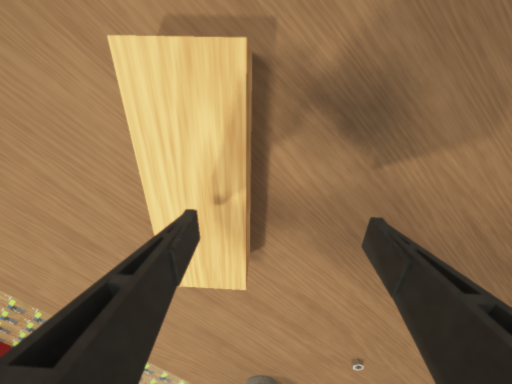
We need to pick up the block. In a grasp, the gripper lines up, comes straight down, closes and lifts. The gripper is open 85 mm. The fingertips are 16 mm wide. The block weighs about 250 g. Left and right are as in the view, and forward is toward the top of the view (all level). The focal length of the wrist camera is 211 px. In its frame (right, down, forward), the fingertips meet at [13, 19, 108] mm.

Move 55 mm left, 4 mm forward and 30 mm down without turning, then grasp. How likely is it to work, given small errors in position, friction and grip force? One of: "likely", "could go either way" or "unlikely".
likely

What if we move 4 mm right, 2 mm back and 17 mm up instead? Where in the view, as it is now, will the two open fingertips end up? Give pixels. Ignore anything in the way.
[196, 250] and [388, 259]

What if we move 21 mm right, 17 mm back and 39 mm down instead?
[247, 213] and [367, 218]
